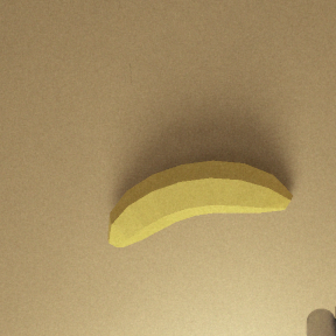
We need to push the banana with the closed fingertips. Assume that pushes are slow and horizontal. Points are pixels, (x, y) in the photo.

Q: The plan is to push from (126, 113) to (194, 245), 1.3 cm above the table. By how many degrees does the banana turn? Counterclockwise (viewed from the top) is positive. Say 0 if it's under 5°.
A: 51
